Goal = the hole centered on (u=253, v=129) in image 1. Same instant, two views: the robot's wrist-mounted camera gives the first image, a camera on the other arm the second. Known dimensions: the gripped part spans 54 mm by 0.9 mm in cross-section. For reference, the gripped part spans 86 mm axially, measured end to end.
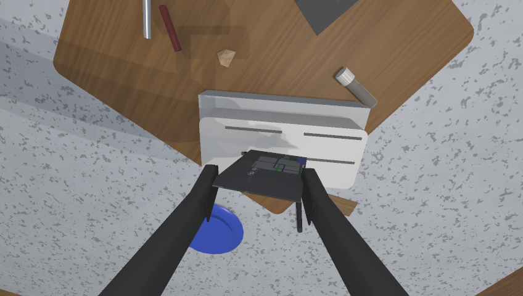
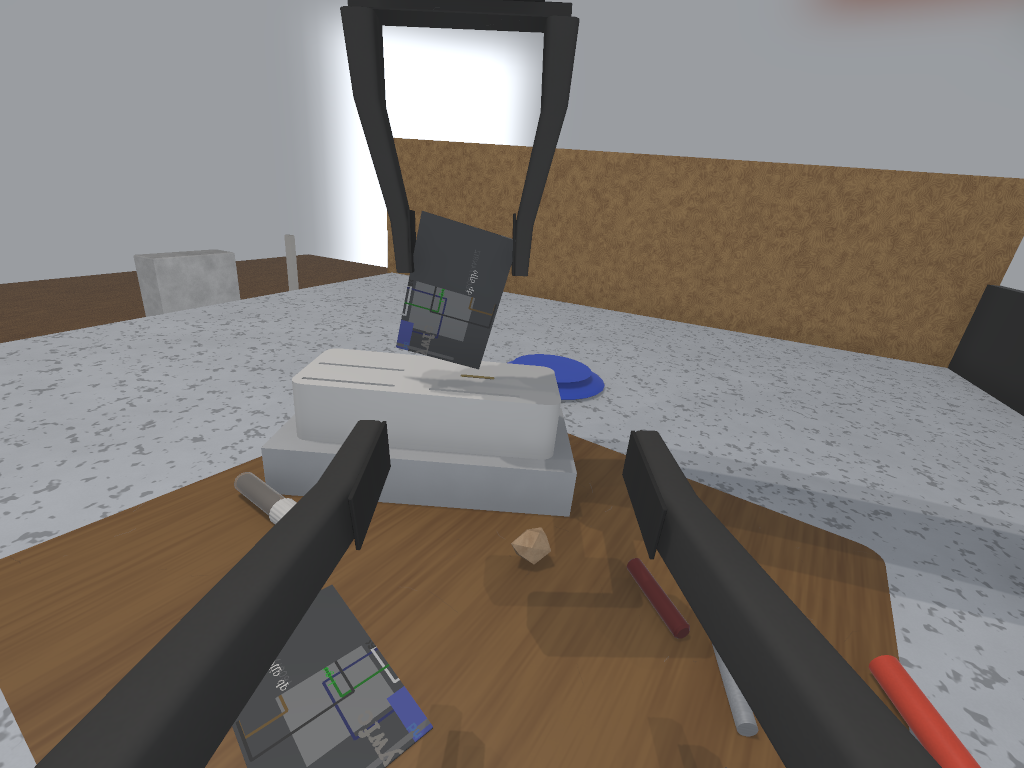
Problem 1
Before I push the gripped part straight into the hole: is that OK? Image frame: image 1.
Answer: Not yet. Tilt the gripped part's tail end 12° right and 10° farther from the camera, pivoting on its tip. Move the gripped part 25.9 mm left and 16.1 mm closer to the camera. Then slide it straight in.
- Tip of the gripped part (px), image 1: (277, 153)
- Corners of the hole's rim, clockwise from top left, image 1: (225, 126), (282, 130), (281, 133), (225, 128)
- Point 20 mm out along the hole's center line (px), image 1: (251, 137)
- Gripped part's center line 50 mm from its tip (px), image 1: (266, 171)
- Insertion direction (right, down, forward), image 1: [0.06, -0.42, 0.91]
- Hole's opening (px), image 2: (474, 392)
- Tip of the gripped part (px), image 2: (438, 358)
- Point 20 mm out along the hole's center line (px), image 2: (476, 362)
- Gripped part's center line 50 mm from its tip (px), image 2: (455, 286)
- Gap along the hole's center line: 14.2 mm
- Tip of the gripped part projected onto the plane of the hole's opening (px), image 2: (437, 379)
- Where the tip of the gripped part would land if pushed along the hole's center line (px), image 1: (277, 147)

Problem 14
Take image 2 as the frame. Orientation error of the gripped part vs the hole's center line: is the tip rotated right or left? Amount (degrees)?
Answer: Left, 11°

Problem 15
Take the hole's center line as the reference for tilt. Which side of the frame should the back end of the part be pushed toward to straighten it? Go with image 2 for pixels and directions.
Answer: Left
